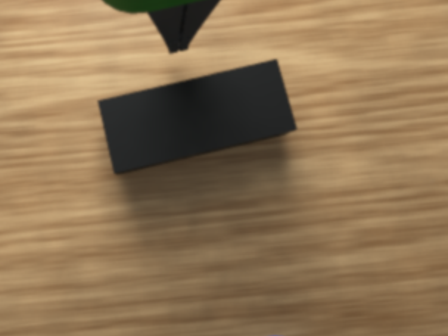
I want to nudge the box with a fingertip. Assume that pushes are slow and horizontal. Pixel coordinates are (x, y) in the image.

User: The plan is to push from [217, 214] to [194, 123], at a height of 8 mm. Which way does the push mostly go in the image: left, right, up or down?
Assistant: up

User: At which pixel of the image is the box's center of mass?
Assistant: [194, 118]

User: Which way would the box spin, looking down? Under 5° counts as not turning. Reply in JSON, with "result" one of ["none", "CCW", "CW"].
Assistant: {"result": "none"}
